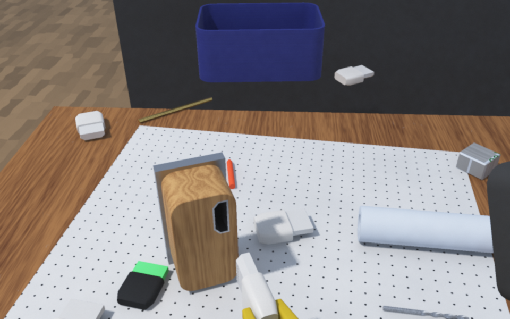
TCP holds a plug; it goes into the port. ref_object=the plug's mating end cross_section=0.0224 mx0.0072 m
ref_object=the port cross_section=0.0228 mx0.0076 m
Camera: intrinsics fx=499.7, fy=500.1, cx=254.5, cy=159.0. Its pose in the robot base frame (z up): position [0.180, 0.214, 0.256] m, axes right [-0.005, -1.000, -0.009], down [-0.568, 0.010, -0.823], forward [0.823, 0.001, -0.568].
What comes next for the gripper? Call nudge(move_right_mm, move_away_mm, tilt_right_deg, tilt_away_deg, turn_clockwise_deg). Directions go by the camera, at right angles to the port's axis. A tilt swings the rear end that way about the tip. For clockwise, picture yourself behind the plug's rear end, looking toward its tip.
nudge(0.1, 0.1, 0, 0, 0)
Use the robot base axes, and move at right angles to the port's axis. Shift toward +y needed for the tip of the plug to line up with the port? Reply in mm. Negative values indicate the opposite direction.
0
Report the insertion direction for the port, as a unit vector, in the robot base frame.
[0.95, 0.32, 0.00]
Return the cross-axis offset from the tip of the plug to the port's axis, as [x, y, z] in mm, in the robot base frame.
[0.0, -0.1, 0.0]
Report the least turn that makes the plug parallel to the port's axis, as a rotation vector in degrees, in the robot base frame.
[0, 0, 0]
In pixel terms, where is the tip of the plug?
(242, 268)
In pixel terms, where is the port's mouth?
(221, 217)
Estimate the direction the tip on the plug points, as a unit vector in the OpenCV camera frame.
[-0.32, -0.54, 0.78]
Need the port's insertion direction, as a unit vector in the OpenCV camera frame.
[-0.32, -0.54, 0.78]
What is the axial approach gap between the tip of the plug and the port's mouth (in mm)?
43 mm
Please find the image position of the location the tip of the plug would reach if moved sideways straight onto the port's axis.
(243, 268)
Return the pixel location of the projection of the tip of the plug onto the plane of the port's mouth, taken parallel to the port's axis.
(220, 217)
